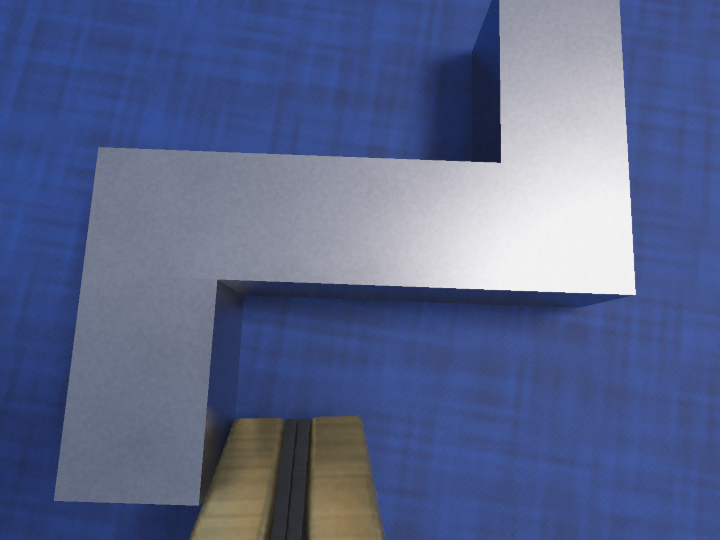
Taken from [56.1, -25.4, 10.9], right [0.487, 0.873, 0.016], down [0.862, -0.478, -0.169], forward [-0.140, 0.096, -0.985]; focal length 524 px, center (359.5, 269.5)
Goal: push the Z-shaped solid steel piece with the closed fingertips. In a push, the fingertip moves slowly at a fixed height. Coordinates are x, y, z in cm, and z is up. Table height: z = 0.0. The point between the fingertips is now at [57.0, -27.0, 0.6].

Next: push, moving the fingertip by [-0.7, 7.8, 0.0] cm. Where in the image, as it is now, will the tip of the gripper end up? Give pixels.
[622, 219]

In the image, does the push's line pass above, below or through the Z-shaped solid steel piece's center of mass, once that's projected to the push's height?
Below it

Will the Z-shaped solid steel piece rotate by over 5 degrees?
Yes.
